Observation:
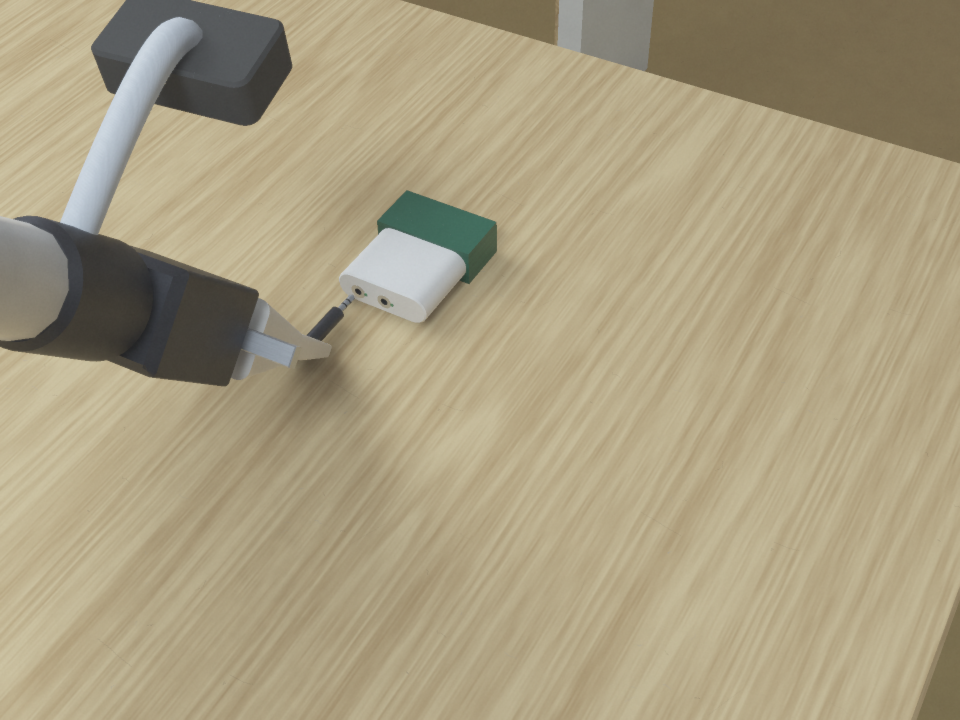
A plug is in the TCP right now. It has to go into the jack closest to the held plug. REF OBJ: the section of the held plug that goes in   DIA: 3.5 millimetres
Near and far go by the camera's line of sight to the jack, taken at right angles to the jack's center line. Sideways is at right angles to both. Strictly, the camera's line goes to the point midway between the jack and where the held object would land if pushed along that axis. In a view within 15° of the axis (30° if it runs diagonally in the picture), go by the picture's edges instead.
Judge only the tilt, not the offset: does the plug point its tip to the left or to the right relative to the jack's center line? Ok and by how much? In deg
0 deg
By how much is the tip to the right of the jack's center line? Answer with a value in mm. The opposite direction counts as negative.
-0.5
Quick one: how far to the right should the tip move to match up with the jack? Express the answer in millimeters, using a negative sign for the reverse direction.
0.5
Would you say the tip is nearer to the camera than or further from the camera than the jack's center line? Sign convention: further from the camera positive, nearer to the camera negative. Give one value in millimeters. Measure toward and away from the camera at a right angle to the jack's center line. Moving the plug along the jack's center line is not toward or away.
2.1
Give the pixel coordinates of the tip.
(352, 296)
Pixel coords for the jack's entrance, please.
(358, 291)
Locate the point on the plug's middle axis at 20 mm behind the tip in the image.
(331, 319)
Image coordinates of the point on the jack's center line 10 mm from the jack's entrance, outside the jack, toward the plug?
(347, 302)
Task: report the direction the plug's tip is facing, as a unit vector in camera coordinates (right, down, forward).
[0.49, -0.63, 0.60]
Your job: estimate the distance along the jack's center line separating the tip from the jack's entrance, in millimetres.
3.3 mm
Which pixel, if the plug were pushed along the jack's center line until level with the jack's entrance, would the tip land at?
(356, 292)
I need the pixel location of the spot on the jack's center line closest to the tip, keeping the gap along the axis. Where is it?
(354, 295)
